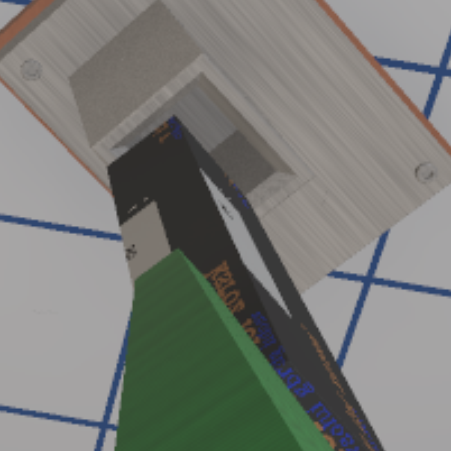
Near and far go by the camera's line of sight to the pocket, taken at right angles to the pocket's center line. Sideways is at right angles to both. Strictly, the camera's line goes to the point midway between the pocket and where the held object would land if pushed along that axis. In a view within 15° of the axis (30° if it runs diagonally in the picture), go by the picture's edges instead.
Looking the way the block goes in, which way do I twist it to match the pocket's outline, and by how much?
Counterclockwise, 2°

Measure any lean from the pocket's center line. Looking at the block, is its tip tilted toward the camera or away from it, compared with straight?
away

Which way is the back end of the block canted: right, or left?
It's canted left.

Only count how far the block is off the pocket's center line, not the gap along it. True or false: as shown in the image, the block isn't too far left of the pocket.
False
